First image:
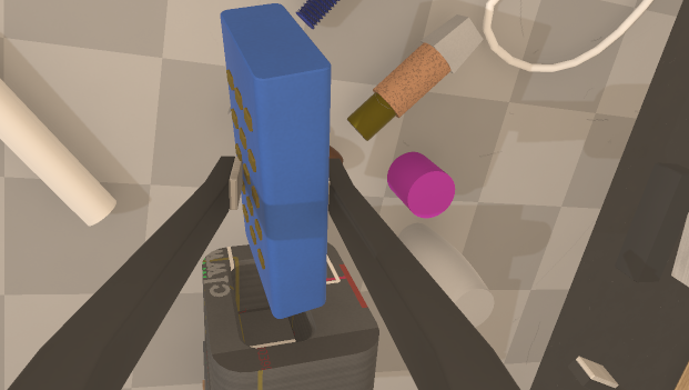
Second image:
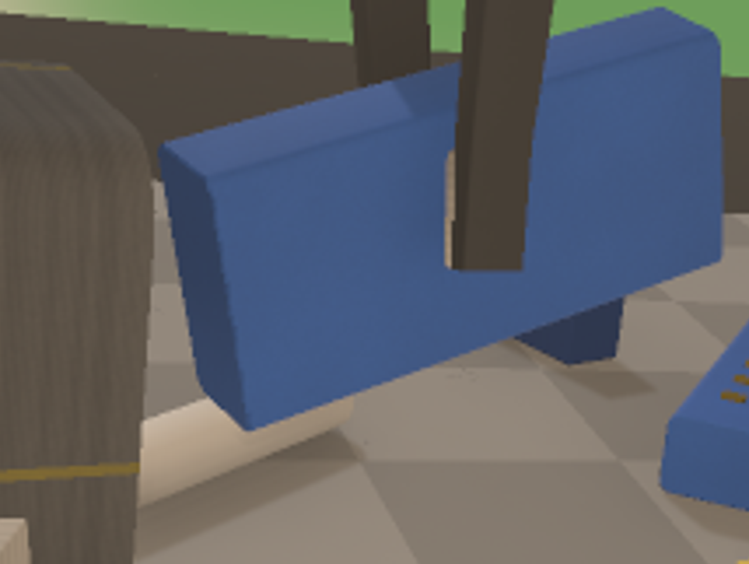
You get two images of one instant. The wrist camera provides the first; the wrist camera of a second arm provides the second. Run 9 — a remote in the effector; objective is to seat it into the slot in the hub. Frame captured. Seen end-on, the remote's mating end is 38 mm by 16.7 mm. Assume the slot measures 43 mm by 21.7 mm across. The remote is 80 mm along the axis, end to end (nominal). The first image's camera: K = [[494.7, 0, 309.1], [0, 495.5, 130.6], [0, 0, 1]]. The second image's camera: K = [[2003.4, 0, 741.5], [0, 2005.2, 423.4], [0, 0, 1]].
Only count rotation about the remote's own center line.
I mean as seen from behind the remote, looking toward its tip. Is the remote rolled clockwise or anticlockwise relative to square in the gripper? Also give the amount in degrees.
anticlockwise, 18°
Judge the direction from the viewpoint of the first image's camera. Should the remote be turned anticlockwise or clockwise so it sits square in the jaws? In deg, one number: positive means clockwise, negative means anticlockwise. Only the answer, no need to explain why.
18
